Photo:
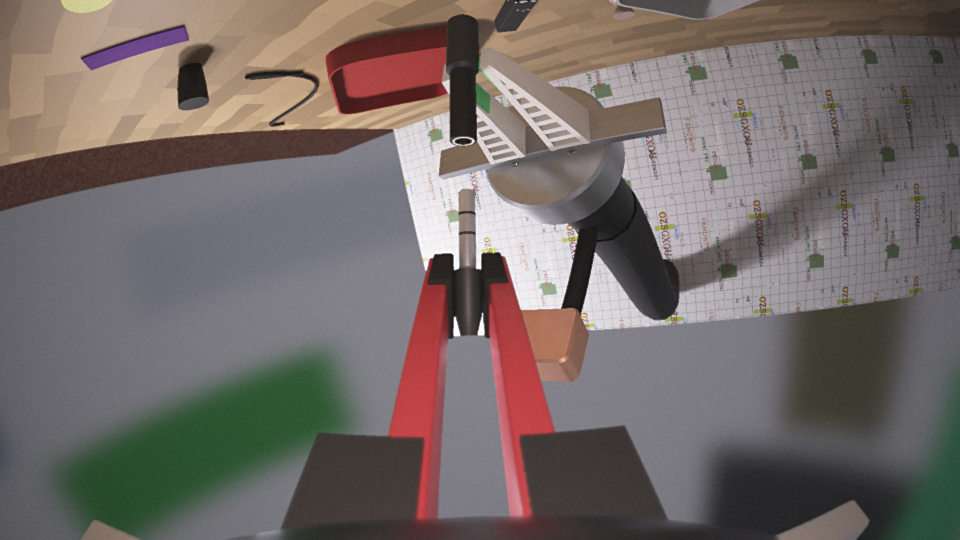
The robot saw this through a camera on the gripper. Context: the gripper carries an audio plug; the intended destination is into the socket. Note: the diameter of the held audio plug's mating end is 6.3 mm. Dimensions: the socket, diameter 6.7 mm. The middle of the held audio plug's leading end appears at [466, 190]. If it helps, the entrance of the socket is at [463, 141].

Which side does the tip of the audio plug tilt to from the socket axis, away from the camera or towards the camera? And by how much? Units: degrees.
4° away
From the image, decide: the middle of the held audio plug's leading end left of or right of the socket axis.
Right
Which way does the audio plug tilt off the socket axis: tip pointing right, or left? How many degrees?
0°
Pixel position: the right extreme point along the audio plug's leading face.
[472, 190]
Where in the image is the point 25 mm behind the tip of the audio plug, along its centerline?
[467, 256]
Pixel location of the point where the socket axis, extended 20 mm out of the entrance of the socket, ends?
[463, 191]
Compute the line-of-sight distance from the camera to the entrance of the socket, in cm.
15.8 cm
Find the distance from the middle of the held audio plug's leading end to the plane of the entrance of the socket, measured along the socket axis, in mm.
19.0
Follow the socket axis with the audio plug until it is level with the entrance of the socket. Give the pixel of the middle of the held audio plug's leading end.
[466, 143]
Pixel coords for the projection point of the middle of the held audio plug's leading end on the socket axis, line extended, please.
[463, 188]
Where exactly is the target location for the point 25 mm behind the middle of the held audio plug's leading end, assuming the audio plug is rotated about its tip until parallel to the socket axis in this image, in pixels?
[467, 257]
